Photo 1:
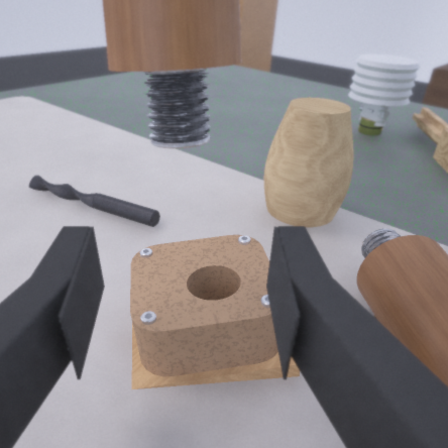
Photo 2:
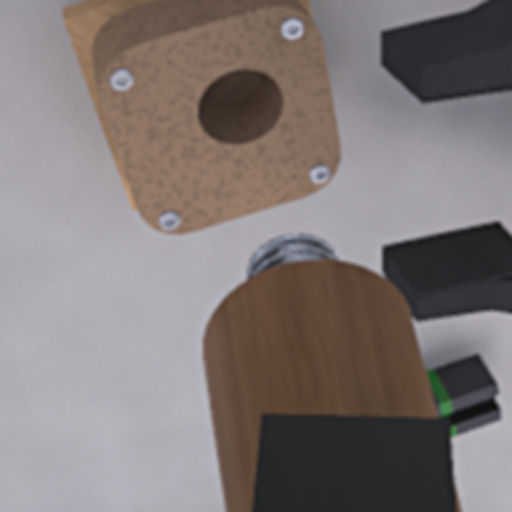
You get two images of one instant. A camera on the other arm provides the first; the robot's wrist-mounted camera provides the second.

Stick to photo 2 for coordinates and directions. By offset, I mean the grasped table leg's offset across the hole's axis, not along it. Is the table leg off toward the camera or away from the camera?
away from the camera

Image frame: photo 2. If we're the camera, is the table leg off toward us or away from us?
away from us

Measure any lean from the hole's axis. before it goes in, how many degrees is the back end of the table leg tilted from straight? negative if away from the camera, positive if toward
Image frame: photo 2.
+3°

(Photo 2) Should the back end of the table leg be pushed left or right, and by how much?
Right, 7°

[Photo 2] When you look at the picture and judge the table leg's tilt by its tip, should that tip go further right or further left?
The tip should go further left.

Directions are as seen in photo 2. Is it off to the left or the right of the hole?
left

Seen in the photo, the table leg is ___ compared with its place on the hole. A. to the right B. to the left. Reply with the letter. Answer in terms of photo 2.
B
